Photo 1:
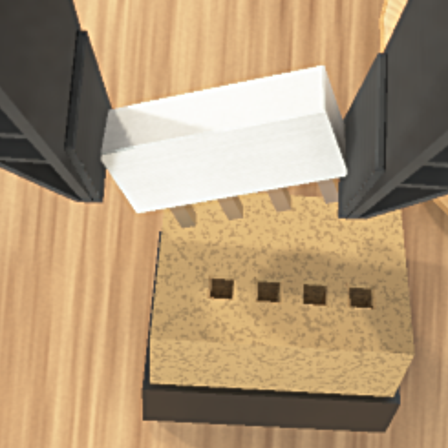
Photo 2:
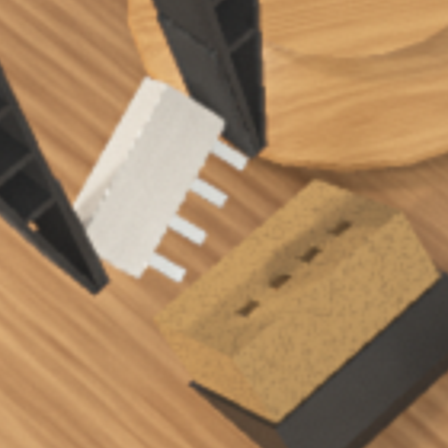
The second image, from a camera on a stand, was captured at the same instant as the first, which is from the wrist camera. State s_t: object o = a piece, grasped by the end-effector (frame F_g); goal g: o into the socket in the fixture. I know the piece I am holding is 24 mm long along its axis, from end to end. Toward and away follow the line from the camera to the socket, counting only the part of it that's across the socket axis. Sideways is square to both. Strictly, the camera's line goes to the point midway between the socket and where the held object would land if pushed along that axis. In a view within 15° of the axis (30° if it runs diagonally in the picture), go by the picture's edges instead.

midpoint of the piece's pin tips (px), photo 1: (259, 209)
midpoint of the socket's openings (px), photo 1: (292, 291)
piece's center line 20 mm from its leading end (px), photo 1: (218, 126)
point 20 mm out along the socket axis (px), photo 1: (308, 225)
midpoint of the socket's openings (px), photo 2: (294, 266)
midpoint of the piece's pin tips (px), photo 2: (210, 219)
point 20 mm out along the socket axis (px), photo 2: (243, 186)
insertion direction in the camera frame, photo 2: [0.39, 0.71, 0.58]
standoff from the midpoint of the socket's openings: 16.5 mm
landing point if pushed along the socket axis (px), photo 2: (253, 284)
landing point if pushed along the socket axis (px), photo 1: (250, 264)
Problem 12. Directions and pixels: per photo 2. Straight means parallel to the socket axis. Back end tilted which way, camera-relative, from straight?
Toward the camera.
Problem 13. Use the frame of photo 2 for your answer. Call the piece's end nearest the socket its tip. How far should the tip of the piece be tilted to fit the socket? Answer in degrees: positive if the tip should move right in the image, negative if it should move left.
-22.2°
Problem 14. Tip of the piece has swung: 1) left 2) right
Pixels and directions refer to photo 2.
2
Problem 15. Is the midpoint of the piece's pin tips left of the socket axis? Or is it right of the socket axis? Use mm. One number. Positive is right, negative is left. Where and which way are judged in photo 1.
-8.0
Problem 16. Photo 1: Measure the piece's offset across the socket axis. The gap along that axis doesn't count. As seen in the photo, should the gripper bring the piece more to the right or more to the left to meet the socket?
It should bring it more to the right.
